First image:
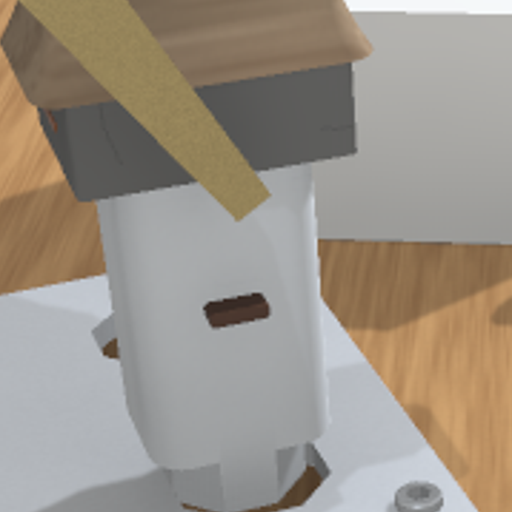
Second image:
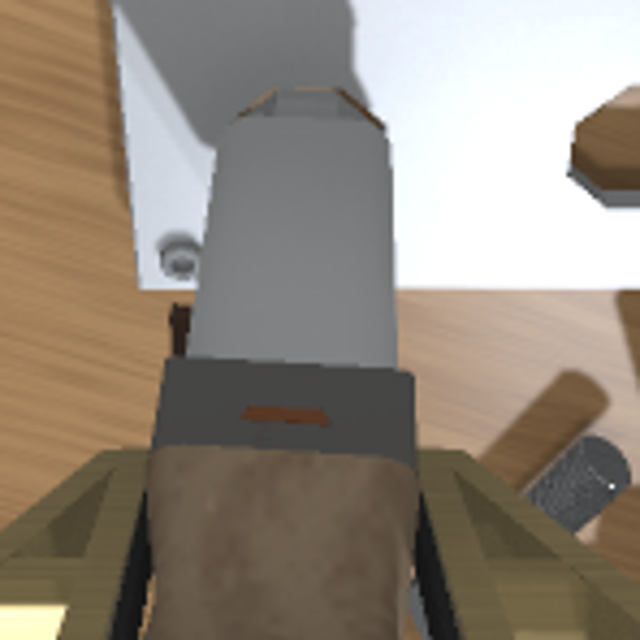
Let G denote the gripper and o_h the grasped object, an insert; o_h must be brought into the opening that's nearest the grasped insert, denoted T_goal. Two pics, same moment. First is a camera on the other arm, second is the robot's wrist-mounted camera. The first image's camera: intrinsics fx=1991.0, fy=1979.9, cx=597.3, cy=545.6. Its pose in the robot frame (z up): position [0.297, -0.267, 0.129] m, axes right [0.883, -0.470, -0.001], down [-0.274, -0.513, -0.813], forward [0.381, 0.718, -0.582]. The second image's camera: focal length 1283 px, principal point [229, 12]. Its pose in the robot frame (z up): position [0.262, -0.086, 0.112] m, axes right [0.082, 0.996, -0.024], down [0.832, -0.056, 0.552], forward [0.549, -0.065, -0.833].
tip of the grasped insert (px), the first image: [234, 473]
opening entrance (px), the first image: [249, 474]
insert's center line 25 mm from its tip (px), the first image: [212, 277]
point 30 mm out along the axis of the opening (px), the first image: [218, 228]
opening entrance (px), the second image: [305, 151]
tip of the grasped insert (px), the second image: [305, 143]
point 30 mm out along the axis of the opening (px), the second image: [314, 379]
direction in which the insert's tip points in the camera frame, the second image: [0.09, -0.55, 0.83]
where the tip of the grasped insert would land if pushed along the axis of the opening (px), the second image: [305, 140]
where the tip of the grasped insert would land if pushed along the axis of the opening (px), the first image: [235, 477]
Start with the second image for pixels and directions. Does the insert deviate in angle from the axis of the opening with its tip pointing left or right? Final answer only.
right
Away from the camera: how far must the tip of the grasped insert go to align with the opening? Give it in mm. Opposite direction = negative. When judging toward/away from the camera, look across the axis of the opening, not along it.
1.6
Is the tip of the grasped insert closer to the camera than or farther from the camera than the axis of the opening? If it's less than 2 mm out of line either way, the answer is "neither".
neither
